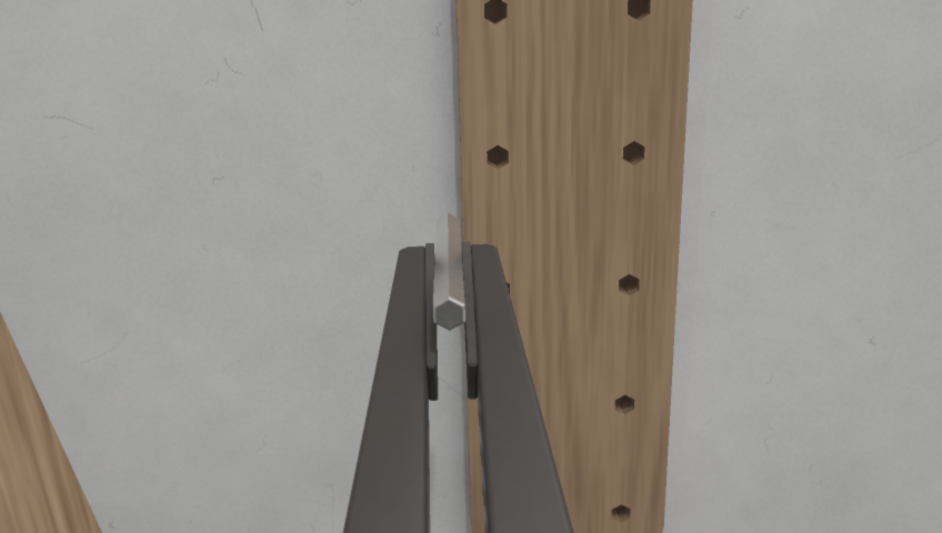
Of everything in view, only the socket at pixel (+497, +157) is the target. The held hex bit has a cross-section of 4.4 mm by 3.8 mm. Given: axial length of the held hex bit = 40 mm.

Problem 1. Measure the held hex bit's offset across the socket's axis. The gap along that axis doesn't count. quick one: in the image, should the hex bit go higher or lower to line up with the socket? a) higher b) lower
a
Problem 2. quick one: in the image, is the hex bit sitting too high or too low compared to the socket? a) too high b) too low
b
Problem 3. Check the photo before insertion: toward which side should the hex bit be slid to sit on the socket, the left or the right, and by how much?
The right, 10 mm
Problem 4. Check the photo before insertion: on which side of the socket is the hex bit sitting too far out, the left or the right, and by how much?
The left, 10 mm
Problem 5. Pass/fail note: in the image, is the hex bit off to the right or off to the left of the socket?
Off to the left
